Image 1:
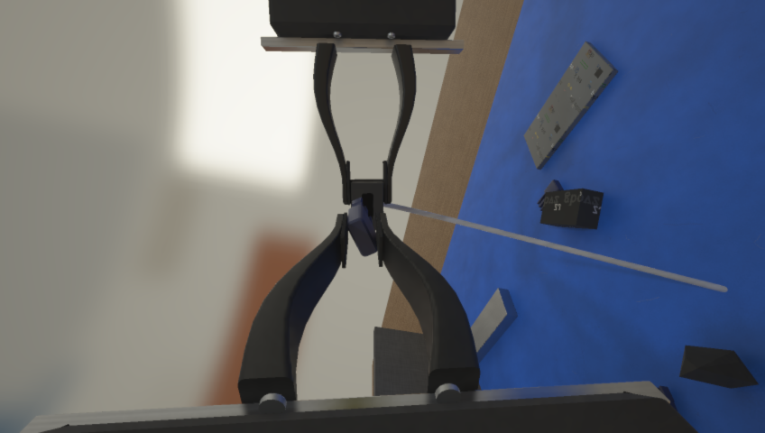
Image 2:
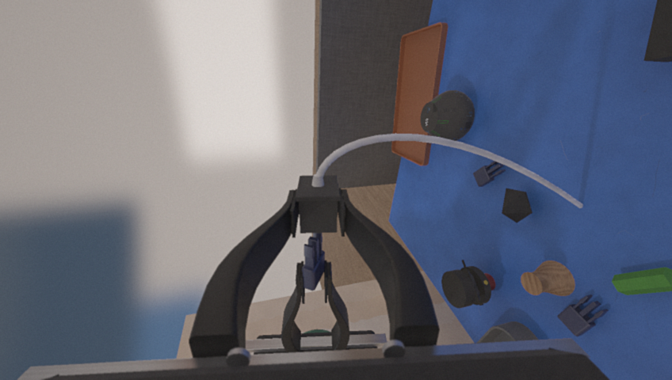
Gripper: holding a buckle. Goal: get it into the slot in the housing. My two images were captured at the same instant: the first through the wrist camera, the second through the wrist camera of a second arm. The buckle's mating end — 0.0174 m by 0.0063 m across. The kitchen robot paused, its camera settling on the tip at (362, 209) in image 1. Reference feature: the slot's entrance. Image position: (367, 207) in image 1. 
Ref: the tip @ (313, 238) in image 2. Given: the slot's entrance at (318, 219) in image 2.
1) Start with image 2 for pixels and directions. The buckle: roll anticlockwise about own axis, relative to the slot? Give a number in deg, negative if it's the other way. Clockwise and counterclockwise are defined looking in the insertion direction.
24
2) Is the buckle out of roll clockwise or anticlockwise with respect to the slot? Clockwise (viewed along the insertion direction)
anticlockwise
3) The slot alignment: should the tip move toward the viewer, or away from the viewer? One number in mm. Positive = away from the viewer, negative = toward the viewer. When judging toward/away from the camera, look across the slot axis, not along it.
0.4
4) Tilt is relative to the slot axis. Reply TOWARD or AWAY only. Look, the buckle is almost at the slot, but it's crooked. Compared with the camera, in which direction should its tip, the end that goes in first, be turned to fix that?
AWAY
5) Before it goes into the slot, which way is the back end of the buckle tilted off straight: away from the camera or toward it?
The back end is tilted 12° away from the camera.
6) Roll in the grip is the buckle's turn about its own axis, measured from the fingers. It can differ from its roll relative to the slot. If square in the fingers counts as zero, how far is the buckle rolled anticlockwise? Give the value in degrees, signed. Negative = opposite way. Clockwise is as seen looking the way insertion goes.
24
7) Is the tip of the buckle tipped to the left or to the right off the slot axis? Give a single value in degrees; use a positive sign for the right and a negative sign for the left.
0
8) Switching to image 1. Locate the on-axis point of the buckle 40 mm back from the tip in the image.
(362, 237)
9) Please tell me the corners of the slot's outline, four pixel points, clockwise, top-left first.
(361, 193), (373, 193), (373, 221), (362, 221)
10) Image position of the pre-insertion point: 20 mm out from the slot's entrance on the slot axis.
(368, 211)
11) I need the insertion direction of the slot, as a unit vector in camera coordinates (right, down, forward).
[-0.07, -0.17, 0.98]
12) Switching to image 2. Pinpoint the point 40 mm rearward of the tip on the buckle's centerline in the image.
(314, 277)
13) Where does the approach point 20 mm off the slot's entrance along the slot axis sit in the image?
(319, 246)
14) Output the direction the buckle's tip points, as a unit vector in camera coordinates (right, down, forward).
[0.03, -0.83, -0.56]
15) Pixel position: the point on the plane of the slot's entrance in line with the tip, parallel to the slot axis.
(312, 220)
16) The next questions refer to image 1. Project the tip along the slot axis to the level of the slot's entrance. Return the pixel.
(362, 206)
